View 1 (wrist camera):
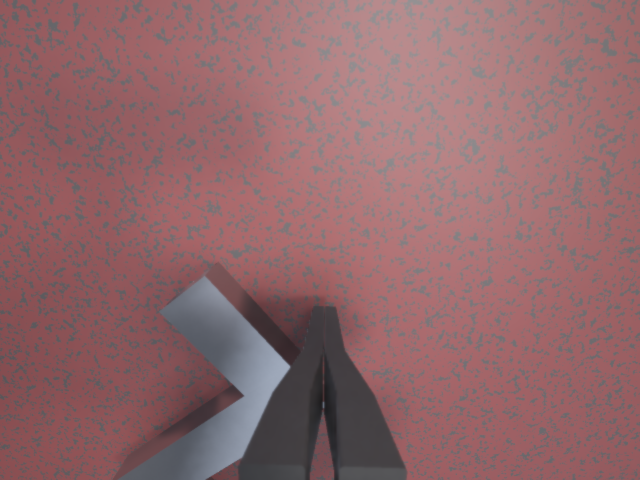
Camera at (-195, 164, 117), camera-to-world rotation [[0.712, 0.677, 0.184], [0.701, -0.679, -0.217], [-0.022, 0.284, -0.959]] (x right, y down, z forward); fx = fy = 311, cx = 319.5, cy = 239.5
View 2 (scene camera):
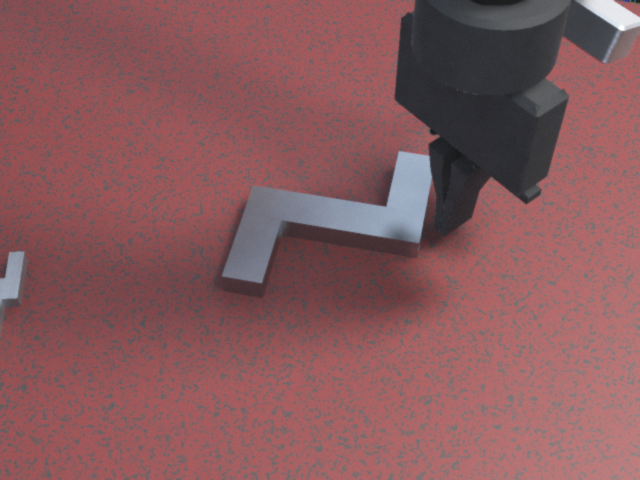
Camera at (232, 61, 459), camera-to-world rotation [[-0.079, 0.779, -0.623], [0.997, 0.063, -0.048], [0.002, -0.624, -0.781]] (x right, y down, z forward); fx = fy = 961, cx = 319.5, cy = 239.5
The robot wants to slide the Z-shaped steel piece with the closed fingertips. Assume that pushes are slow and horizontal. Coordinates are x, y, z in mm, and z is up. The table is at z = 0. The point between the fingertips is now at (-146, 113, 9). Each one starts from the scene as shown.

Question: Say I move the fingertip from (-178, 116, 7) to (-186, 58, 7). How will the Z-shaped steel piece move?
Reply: It slides, and turns counterclockwise by about 25° (seen from above).

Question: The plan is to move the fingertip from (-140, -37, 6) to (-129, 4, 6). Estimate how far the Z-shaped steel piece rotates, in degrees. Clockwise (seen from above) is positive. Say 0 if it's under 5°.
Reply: -7

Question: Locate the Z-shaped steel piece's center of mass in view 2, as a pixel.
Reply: (334, 221)

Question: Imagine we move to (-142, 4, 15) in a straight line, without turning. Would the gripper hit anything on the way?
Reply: Yes.

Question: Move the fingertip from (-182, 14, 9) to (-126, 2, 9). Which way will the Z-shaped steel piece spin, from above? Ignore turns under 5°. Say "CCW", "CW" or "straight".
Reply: CCW

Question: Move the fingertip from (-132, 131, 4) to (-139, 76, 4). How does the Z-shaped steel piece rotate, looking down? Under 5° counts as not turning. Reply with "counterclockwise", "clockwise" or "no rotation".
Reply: no rotation

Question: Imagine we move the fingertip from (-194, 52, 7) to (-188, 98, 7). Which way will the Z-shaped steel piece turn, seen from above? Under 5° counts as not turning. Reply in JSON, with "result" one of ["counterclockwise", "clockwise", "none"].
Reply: {"result": "clockwise"}

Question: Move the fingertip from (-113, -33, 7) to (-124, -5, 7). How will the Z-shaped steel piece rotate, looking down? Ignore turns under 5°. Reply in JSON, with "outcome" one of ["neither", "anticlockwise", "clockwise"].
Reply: {"outcome": "neither"}

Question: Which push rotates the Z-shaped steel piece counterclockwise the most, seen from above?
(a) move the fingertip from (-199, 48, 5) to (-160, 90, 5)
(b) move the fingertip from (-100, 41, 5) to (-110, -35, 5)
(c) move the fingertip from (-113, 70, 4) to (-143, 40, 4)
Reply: (c)
